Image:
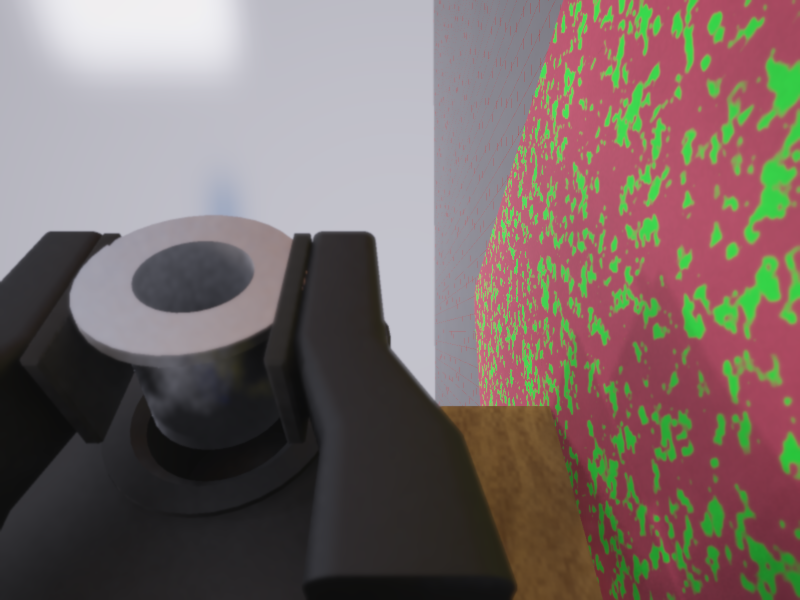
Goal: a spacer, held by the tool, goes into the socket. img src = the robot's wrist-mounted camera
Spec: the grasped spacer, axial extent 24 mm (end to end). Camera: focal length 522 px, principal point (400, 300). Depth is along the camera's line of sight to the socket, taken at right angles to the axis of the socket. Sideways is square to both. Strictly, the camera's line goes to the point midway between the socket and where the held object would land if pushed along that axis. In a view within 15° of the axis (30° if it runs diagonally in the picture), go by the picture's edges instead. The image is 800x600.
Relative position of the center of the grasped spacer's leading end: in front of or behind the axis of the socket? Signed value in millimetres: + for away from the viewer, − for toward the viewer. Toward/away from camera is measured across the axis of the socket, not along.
-0.8
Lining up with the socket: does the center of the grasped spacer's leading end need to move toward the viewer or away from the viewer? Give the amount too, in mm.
away, 0.8 mm
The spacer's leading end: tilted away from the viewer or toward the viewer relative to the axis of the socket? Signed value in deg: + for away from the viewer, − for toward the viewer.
2
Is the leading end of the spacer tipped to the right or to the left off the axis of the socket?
left
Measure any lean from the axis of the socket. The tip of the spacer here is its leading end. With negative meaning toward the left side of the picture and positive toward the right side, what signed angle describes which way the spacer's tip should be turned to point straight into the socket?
+3°
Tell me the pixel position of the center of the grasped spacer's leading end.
(223, 391)
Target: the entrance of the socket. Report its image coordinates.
(223, 406)
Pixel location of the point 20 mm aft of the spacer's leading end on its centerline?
(200, 298)
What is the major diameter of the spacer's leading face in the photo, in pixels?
143 px
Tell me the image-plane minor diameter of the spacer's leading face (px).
101 px
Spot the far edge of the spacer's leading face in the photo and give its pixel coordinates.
(209, 347)
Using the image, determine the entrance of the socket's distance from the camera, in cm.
9.5 cm
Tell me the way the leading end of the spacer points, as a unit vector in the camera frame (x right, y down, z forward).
[-0.06, 0.76, 0.65]
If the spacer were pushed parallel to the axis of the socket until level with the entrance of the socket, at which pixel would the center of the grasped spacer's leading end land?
(229, 407)
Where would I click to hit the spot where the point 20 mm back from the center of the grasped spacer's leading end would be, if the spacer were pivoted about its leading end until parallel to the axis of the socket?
(192, 297)
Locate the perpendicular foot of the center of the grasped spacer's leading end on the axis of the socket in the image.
(218, 389)
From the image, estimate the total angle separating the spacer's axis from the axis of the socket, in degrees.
4°
